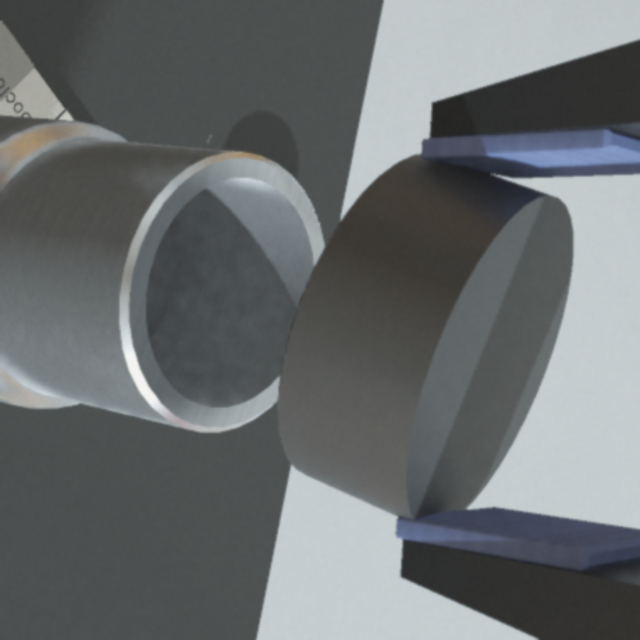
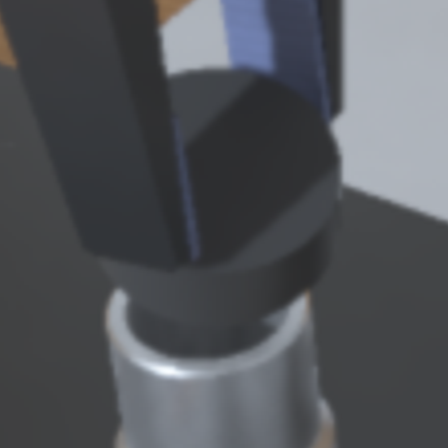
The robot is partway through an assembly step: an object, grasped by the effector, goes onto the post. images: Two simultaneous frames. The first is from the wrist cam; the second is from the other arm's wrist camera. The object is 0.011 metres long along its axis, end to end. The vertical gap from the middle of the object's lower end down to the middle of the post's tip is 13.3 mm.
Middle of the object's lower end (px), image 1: (376,314)
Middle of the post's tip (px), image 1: (236,292)
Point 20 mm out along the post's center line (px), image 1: (422,323)
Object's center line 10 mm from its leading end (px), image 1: (483,357)
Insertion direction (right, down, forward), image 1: [-0.85, -0.09, 0.52]
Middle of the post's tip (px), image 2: (208,305)
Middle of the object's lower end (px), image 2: (216,224)
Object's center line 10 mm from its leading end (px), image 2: (215,174)
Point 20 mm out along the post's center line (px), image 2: (190,172)
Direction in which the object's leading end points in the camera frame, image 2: [-0.12, 0.55, 0.82]
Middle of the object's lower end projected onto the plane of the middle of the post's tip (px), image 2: (227,311)
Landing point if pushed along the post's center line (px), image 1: (258,295)
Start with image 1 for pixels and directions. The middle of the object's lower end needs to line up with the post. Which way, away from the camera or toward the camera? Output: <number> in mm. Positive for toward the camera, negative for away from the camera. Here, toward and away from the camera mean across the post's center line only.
+2.7
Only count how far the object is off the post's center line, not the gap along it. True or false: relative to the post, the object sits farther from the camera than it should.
True
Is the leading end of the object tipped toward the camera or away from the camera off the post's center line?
Toward
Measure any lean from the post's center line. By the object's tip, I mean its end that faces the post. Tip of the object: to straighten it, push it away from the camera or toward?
Away
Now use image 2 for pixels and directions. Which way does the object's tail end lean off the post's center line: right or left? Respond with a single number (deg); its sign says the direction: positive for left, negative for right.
-4
